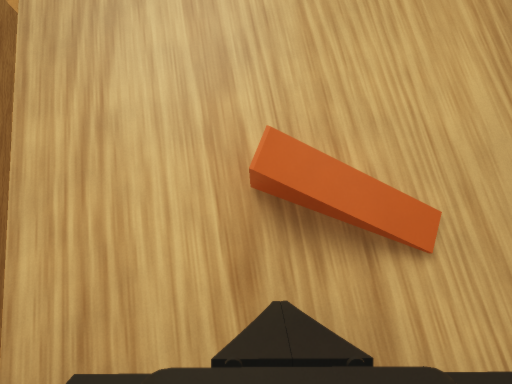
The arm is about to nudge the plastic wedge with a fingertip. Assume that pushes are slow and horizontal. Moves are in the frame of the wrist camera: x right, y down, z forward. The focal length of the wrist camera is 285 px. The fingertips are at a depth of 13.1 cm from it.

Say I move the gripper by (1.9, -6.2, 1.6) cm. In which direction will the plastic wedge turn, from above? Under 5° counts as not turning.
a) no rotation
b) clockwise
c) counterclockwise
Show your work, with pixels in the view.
The push goes from (279, 311) to (314, 178).
In the view, it goes mostly up.
The center of mass is at (323, 185).
The push's line passes left of the center of mass.
Pushing up, left of the center of mass, turns it clockwise.
Answer: b
